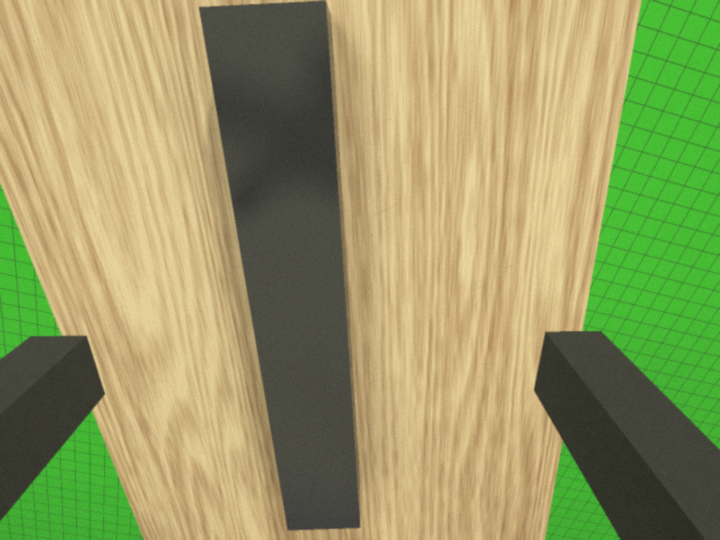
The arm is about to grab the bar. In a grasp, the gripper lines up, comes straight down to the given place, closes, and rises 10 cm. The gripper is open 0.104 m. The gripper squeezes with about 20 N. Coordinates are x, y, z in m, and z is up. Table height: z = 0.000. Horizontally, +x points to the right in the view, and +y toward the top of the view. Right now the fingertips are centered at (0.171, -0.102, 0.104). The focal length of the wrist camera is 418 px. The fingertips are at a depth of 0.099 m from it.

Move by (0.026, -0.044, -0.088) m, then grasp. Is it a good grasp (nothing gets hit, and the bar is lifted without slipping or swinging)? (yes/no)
no
